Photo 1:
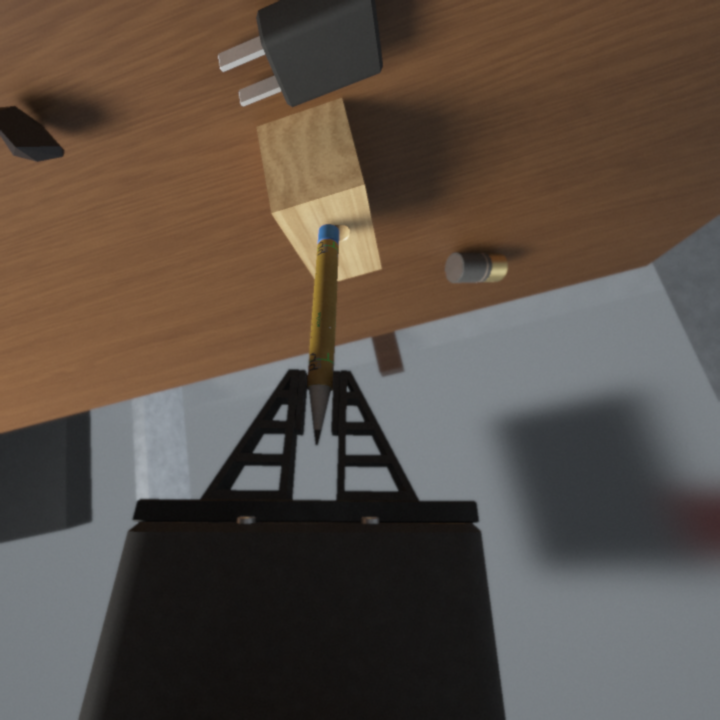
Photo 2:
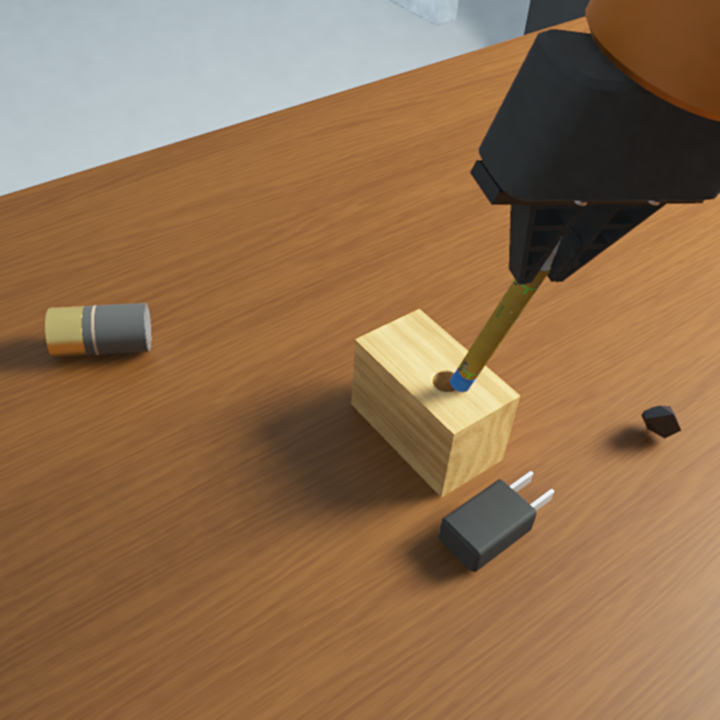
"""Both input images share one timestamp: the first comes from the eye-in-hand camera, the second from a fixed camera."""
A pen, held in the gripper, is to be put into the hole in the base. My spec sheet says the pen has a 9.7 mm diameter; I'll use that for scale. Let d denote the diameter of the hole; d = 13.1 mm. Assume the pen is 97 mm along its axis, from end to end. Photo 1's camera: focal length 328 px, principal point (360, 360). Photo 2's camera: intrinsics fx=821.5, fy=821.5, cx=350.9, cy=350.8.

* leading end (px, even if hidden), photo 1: (329, 230)
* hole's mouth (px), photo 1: (336, 234)
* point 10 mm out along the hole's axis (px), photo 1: (340, 252)
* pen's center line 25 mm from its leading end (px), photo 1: (326, 274)
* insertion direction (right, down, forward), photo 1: [-0.21, -0.95, 0.24]
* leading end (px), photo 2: (459, 385)
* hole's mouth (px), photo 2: (446, 380)
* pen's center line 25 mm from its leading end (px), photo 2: (482, 349)
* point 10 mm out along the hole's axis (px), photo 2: (448, 365)
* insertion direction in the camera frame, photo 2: [-0.04, 0.72, 0.69]
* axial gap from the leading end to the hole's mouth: 1.2 mm
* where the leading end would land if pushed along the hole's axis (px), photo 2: (458, 387)
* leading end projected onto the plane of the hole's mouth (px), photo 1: (328, 228)

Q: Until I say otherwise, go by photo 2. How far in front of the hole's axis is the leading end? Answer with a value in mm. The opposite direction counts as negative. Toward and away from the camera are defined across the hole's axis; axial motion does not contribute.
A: 2.4

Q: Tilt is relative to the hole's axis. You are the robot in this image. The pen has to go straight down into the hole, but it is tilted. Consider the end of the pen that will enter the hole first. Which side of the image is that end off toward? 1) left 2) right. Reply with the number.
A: 1

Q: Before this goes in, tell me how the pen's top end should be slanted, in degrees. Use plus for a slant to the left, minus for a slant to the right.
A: +16.0°

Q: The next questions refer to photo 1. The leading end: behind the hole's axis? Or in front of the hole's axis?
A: in front

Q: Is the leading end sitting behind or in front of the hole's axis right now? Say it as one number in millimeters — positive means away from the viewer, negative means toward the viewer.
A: -5.8

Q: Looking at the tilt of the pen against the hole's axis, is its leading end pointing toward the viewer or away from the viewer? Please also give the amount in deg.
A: away, 11.1°

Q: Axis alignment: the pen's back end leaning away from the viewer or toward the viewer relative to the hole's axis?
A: toward
